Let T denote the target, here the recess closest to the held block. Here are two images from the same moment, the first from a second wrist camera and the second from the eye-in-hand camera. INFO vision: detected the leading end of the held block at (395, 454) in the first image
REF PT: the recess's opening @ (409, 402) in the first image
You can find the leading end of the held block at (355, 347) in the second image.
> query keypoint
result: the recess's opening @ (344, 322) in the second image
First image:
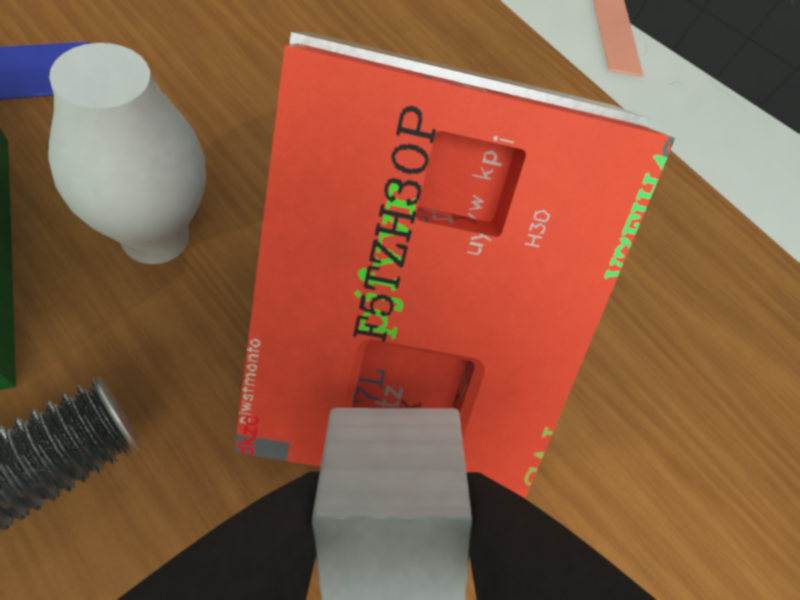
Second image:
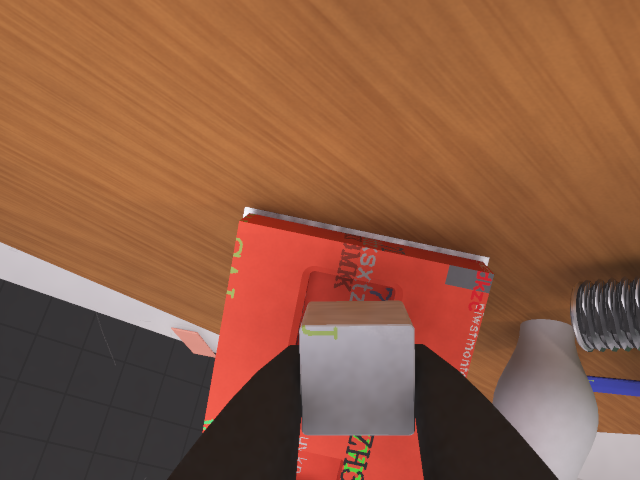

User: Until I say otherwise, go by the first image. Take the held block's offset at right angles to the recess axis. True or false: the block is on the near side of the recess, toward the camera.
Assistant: True
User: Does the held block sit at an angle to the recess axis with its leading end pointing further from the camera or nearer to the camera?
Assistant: nearer
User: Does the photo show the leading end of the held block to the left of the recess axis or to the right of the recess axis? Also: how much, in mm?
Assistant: left, 3.4 mm
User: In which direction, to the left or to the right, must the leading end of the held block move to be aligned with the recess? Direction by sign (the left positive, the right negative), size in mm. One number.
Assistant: -3.4
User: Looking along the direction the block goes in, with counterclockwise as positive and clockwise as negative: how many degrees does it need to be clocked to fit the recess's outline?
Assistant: -13°
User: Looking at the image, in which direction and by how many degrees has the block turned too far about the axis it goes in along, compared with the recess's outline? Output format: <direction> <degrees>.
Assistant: counterclockwise 13
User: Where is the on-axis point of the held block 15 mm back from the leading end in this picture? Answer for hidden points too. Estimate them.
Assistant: (393, 517)
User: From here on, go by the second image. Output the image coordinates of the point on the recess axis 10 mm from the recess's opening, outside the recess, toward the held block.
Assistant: (343, 334)
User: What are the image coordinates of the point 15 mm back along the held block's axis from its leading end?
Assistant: (356, 366)
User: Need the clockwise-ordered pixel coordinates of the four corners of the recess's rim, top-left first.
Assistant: (309, 271), (397, 290), (377, 371), (293, 353)
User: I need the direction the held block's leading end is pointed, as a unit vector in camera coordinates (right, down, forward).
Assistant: [0.05, -0.10, 0.99]
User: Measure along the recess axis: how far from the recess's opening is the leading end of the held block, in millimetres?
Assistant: 18.2 mm
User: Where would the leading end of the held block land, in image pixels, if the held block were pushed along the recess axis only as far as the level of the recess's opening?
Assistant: (356, 324)
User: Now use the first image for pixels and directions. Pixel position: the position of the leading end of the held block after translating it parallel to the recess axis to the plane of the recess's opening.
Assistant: (394, 400)
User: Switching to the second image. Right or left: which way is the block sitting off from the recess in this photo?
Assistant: right
